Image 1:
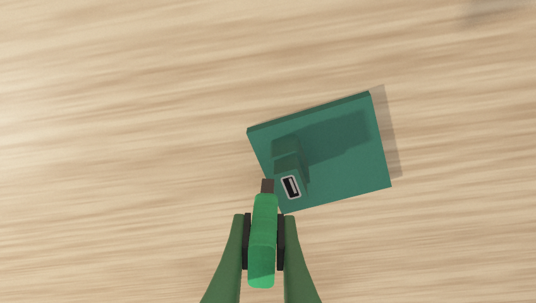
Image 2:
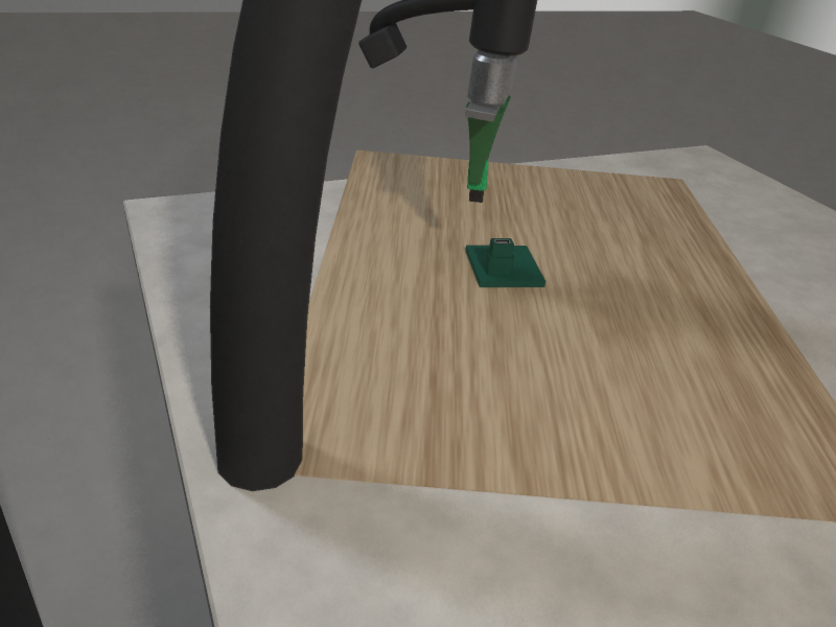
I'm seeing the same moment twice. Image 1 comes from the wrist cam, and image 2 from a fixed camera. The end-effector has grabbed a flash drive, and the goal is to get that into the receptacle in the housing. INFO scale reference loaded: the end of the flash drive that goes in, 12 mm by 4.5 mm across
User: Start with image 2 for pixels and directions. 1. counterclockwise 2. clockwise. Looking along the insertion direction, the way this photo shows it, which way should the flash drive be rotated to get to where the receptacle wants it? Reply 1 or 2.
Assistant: 1
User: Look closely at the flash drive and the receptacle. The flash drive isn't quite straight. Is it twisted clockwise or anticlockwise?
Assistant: clockwise
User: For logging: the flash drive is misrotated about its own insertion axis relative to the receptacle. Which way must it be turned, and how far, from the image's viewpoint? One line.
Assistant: counterclockwise 21 degrees
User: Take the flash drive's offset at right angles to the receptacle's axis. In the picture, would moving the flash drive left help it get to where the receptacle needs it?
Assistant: No
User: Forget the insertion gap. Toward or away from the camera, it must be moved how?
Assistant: Away from the camera
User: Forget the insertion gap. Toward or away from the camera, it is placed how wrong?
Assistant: Too much toward the camera
